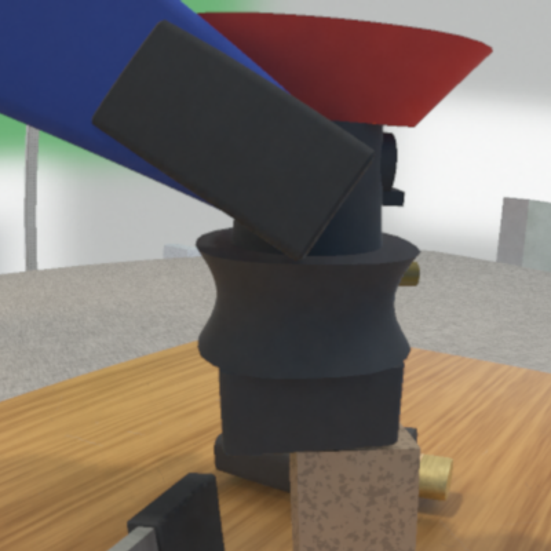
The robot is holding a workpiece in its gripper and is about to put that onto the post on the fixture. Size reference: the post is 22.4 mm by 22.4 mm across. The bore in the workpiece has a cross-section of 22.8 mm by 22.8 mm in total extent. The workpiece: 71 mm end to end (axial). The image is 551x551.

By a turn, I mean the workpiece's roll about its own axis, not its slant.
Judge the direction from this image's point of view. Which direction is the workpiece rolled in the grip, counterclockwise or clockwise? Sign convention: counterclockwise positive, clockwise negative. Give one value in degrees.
+11
